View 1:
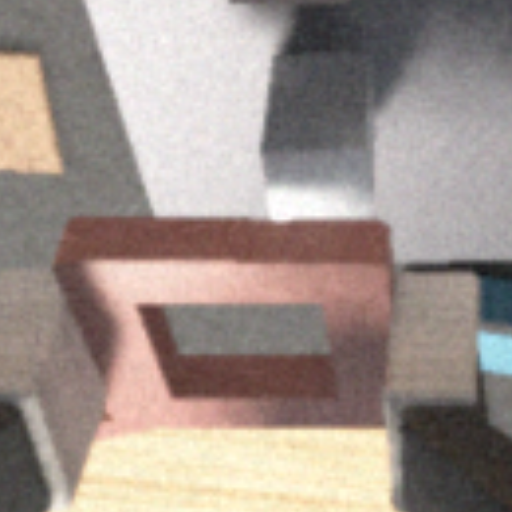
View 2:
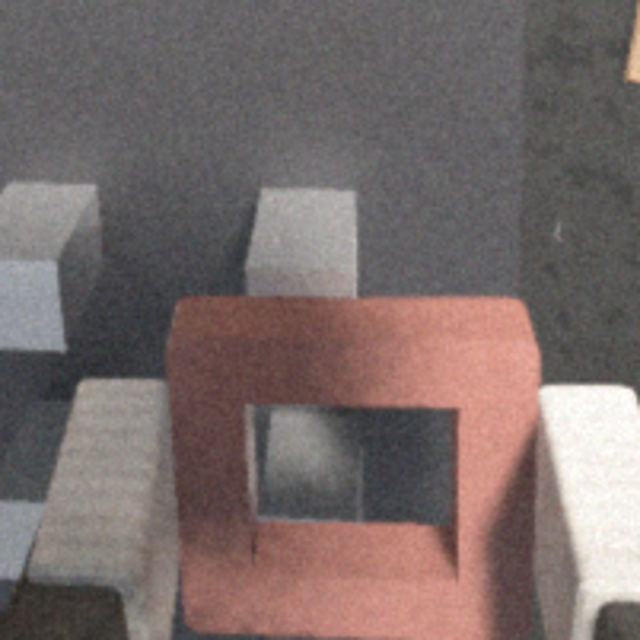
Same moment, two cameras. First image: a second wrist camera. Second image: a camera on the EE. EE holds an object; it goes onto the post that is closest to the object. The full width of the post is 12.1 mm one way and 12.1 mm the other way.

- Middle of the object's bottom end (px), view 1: (250, 308)
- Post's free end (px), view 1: (317, 184)
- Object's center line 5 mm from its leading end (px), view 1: (243, 348)
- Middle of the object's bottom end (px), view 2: (351, 442)
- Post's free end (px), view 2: (300, 315)
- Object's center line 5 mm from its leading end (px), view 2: (352, 487)
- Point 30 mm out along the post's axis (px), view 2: (272, 564)
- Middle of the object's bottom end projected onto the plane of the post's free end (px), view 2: (355, 317)
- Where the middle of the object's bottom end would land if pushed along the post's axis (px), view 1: (265, 185)
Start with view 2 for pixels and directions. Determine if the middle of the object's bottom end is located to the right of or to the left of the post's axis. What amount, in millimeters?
6.2 mm right
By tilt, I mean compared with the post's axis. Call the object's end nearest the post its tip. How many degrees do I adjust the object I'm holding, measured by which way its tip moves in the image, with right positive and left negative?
2°
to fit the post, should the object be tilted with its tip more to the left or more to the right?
right
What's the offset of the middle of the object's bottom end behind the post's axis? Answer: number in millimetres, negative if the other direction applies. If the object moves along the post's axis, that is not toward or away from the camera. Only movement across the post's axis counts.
-0.5
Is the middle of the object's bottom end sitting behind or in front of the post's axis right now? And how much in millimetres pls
0.5 mm in front
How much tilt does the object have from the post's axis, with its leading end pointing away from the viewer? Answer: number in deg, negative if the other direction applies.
0
